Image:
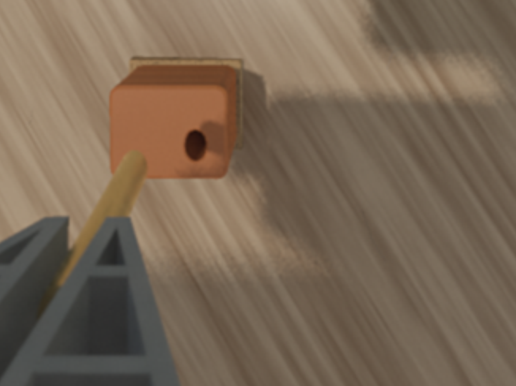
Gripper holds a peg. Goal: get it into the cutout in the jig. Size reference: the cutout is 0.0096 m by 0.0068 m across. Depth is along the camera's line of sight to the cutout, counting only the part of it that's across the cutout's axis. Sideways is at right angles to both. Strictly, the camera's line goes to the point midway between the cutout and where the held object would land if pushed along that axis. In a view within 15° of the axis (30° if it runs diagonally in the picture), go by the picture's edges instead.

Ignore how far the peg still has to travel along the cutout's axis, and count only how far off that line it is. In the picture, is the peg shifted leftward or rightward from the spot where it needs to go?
It's shifted leftward.
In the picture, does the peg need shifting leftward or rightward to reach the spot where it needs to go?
It needs shifting rightward.
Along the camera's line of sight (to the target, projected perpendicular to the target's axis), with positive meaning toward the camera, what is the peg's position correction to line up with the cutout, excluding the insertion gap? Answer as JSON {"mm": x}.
{"mm": -2.7}
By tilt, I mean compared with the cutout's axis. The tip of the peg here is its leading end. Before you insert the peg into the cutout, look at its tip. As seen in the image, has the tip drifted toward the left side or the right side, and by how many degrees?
The left side, 3 degrees
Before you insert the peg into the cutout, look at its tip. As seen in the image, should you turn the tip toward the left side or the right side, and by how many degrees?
The right side, 3 degrees
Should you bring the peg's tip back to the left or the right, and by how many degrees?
The right, 3°
